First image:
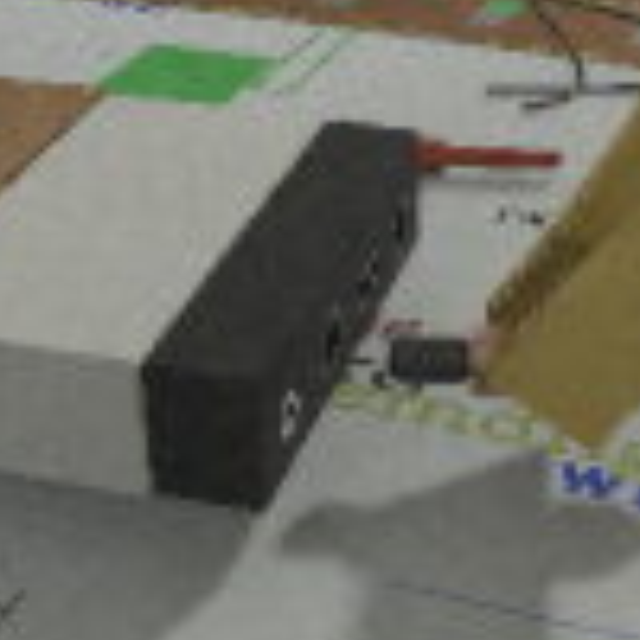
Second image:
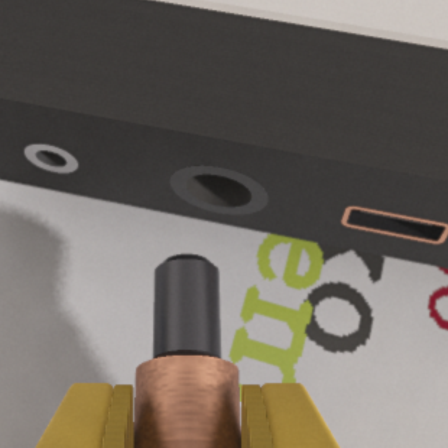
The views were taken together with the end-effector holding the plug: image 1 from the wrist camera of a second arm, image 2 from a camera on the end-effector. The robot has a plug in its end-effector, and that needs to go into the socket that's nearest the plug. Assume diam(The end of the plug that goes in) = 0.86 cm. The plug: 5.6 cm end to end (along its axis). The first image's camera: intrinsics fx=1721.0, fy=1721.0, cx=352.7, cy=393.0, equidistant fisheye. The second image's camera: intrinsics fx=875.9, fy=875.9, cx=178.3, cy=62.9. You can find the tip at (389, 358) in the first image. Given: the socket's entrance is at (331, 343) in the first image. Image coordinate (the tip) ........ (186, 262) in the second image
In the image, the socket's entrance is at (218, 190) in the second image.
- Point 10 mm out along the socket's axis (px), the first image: (386, 351)
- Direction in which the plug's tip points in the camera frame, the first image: [-1.00, -0.03, 0.06]
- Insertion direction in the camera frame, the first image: [-0.96, -0.15, 0.23]
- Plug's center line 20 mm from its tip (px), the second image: (187, 422)
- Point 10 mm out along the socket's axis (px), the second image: (204, 257)
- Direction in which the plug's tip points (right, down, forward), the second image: [0.00, -0.82, 0.58]
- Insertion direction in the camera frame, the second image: [0.21, -0.80, 0.55]
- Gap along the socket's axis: 11 mm
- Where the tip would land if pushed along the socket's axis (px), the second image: (203, 187)
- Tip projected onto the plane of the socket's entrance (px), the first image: (327, 349)

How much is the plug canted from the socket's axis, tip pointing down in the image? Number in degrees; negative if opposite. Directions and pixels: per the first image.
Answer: 7

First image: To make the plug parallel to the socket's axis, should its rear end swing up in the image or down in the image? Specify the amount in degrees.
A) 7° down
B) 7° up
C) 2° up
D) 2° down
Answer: A

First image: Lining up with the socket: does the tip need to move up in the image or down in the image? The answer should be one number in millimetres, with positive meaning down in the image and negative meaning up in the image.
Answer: -1

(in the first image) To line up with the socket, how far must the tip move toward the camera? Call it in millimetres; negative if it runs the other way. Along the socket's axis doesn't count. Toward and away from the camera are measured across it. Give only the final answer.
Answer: -2

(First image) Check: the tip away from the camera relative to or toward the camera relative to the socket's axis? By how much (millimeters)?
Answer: Toward, 2 mm

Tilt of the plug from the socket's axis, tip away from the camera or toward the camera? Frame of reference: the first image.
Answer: Toward

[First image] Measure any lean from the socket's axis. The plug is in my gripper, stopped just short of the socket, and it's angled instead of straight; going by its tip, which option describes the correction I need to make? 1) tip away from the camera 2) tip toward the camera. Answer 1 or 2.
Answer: 1
